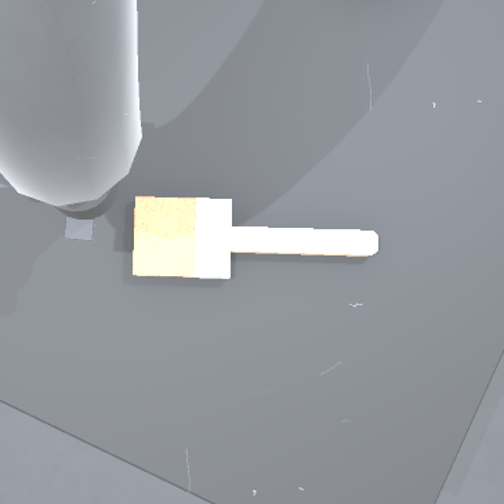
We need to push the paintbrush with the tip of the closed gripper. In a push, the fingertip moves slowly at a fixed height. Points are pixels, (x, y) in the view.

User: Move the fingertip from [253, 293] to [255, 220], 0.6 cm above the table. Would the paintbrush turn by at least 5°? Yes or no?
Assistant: Yes
